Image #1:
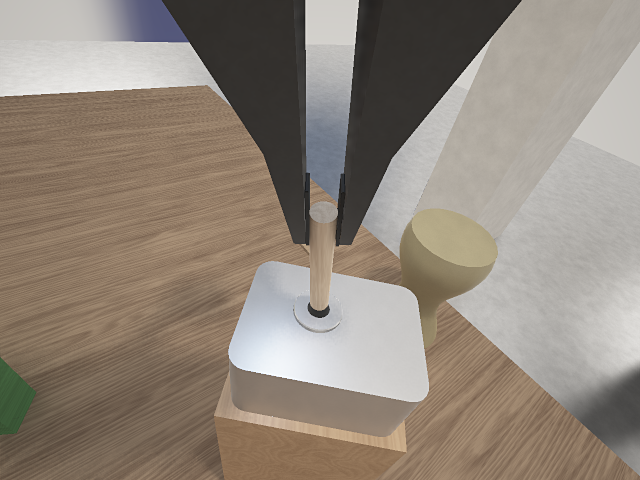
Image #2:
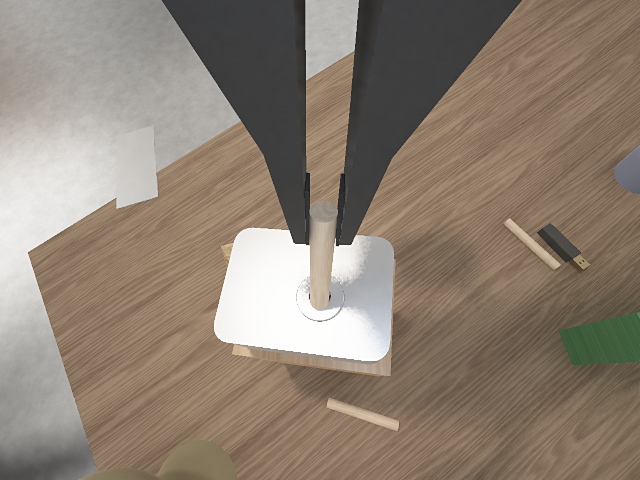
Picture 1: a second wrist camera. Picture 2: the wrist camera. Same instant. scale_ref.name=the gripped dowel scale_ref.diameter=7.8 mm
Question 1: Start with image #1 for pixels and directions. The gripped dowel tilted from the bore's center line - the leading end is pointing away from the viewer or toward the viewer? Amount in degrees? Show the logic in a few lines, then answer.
Leading end at [319, 301]
50 mm back along its center line: [322, 230]
If it were straight, that would be at [343, 207]
The difference has a component of 23.6 px toward the viewer
At about 2.0 px/mm, that's 23.6 / 2.0 = 11.8 mm
Its tail end leans asin(11.8 / 50) = 14° that way, so its leading end points away from the viewer
Answer: 14 deg away

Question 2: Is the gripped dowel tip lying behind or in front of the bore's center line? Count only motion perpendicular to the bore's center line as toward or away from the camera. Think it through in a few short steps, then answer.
Image #1: leading end at [319, 301], bore at [318, 308]
Image #2: leading end at [319, 301], bore at [319, 296]
Let g be the gap along the axis, d the offset away from image #1's camera, and s the offset to the right in image #1
s ≈ -0.4 mm
In image #1 it looks 2.6 mm out along the axis: 0.6 g + 0.8 d = 2.6
In image #2 it looks -1.8 mm out along the axis: 0.25 g - 0.75 d + 0.61 s = -1.8
Solving: g = 1.1 mm, d = 2.4 mm
Answer: Behind

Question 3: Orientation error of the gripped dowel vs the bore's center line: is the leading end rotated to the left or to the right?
Right

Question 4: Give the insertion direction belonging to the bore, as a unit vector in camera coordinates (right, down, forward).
[-0.16, 0.73, 0.67]

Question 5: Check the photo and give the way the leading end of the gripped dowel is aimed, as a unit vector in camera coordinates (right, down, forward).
[-0.02, 0.58, 0.82]

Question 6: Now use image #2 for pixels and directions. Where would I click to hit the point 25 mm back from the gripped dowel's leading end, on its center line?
[320, 272]

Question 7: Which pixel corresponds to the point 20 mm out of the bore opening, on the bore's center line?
[313, 283]

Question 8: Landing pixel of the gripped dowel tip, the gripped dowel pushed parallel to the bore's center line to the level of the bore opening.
[319, 301]

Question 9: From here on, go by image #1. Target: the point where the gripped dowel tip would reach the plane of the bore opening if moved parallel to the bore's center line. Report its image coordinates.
[318, 303]
